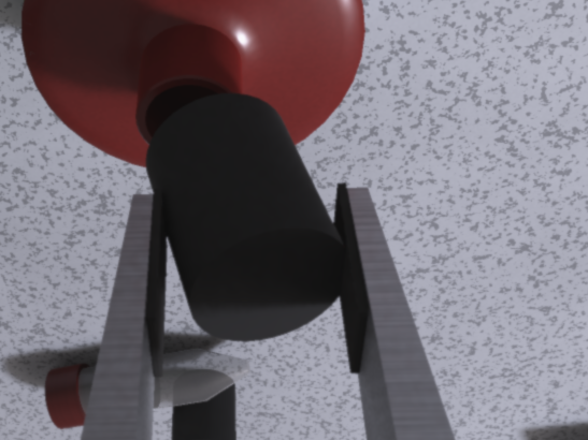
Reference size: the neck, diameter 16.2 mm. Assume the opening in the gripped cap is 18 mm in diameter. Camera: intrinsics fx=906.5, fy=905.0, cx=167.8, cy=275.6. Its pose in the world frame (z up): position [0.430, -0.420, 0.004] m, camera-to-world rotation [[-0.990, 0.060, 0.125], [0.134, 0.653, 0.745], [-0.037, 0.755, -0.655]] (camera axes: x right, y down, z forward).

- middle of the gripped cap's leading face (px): (216, 151)
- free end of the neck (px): (189, 120)
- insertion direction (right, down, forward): [0.04, -0.75, 0.66]
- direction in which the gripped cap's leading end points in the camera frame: [-0.22, -0.73, 0.65]
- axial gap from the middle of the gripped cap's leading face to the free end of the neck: 5.8 mm
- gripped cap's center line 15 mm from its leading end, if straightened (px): (215, 225)
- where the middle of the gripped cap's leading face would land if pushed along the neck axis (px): (216, 126)
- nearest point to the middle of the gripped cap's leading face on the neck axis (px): (188, 146)
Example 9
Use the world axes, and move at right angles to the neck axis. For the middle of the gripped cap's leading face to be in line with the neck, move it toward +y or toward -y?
-y
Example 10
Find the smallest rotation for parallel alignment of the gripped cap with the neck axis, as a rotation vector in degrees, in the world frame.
[1, 15, 0]
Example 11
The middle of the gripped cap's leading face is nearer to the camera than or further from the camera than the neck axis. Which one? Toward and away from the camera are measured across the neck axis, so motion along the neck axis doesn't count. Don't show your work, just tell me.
further
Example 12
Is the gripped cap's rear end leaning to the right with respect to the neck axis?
yes
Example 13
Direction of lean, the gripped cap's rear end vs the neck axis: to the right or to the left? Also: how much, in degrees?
15 degrees right
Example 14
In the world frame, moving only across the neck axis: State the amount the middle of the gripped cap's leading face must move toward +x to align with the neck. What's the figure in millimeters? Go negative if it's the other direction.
3.9
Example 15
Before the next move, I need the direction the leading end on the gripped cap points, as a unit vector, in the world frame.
[0.25, -0.02, -0.97]
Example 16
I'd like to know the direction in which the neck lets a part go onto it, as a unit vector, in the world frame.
[0.00, 0.00, -1.00]
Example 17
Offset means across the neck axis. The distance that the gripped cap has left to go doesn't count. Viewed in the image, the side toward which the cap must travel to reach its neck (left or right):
Left
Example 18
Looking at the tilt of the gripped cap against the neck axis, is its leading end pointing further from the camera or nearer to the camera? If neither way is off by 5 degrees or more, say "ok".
ok
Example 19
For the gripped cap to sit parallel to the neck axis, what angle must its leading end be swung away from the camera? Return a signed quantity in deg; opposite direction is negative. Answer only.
-1
